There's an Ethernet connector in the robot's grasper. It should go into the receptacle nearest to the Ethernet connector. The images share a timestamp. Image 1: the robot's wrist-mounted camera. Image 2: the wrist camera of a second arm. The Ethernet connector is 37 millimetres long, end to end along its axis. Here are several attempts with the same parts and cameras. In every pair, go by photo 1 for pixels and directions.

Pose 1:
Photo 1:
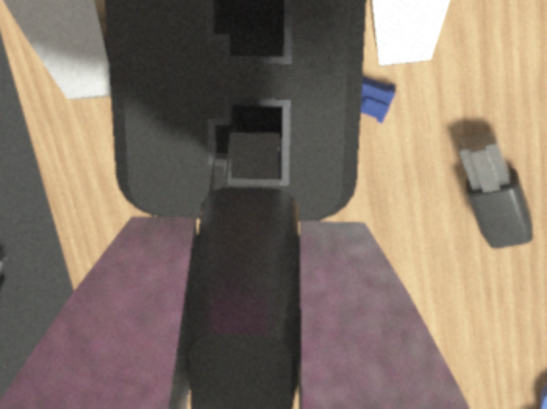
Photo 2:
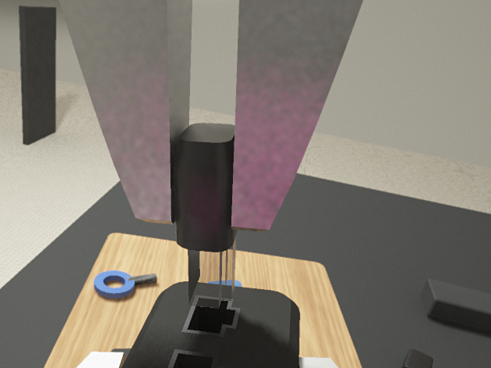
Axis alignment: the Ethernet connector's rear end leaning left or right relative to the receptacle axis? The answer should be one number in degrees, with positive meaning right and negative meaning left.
0
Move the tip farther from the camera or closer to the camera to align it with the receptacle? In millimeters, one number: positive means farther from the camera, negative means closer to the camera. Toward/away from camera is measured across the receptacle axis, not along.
0.0
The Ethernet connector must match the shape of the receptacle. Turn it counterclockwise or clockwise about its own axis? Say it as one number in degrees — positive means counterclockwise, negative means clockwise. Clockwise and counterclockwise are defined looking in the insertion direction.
0
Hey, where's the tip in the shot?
[254, 168]
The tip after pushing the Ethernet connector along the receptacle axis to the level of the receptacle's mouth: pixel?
[256, 142]

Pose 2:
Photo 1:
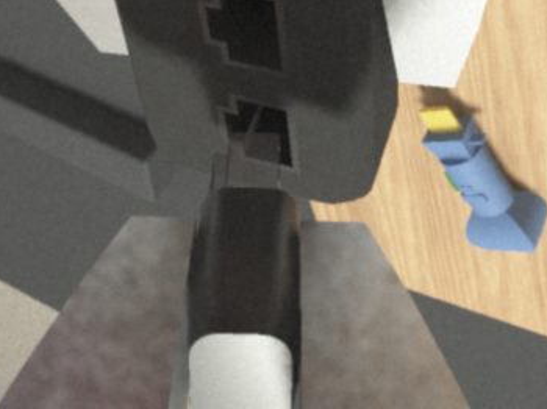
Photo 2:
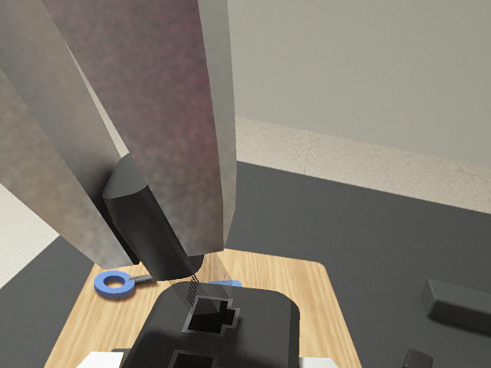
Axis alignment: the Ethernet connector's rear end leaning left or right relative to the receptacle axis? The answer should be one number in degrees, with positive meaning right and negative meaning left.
12
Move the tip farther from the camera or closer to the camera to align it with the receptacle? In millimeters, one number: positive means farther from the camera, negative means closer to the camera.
-1.5
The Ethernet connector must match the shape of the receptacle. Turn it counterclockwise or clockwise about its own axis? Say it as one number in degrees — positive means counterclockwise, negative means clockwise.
2
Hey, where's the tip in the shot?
[254, 168]
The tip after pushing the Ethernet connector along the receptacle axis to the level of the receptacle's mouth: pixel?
[266, 141]

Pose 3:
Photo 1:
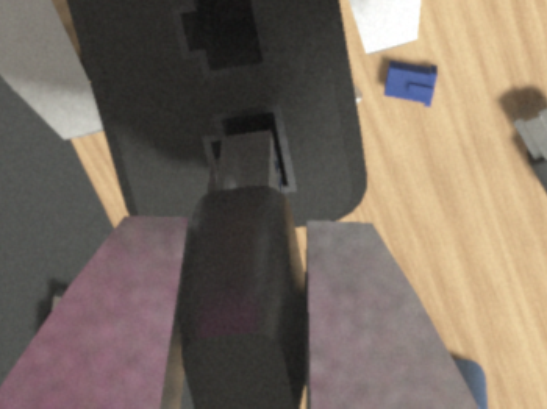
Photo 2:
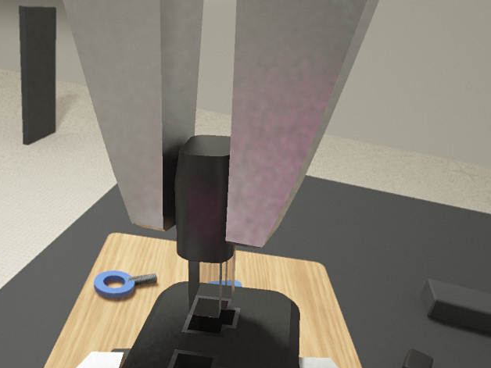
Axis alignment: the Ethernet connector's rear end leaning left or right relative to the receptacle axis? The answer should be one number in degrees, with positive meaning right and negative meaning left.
0
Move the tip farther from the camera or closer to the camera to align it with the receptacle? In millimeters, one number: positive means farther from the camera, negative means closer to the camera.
0.0
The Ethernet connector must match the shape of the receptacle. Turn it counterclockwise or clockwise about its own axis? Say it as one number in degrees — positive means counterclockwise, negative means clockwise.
0
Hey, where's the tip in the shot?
[254, 168]
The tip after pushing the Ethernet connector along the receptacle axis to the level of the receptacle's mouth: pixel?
[255, 152]

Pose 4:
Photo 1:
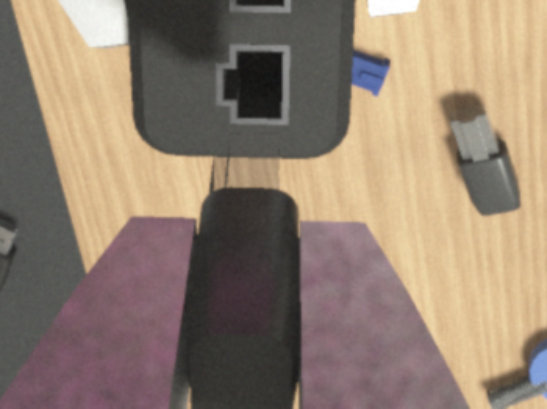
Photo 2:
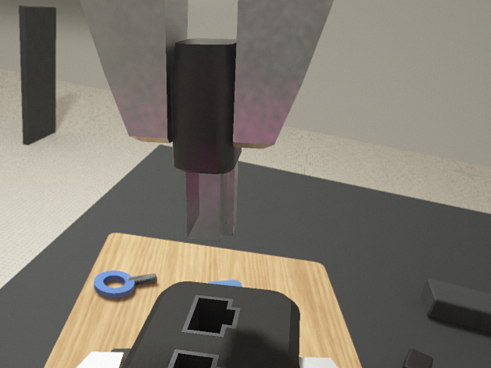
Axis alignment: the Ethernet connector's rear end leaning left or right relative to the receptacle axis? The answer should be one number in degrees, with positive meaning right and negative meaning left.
0
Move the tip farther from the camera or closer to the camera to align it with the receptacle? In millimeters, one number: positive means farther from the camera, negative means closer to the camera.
0.0
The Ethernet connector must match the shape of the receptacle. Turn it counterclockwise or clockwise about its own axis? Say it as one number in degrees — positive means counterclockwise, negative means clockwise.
0
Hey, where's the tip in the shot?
[254, 168]
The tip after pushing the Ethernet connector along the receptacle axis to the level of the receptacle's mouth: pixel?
[260, 85]

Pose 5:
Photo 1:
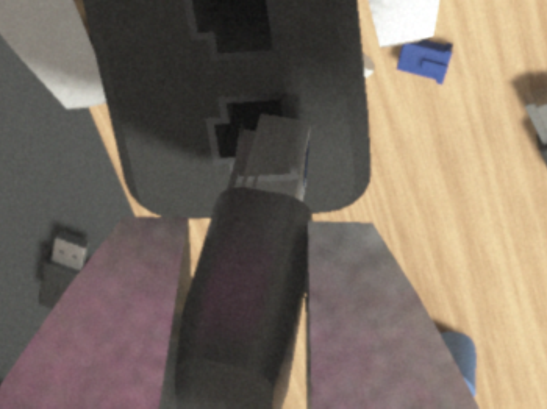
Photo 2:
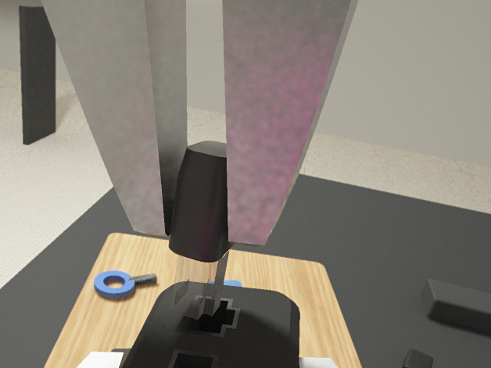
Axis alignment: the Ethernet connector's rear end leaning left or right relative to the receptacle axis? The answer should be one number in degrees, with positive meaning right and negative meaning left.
-6
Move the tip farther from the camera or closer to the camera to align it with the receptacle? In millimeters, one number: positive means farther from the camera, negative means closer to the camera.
0.6
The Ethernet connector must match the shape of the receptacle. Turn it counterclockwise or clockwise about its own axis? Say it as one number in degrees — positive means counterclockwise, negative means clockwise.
10
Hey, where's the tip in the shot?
[284, 148]
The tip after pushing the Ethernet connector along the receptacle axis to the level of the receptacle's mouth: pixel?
[285, 138]
